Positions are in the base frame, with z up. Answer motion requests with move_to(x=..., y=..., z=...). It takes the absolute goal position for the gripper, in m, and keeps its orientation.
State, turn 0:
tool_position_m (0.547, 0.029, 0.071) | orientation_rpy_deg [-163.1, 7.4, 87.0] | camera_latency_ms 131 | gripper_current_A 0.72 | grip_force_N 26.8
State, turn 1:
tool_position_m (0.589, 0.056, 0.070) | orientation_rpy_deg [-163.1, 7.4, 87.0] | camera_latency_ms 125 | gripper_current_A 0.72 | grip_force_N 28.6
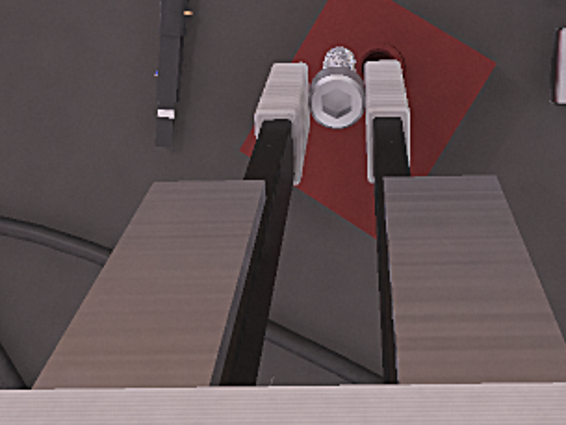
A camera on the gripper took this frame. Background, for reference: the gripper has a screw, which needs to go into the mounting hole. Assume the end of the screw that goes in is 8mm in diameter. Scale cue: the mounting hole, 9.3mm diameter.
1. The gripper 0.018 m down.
move_to(x=0.589, y=0.056, z=0.052)
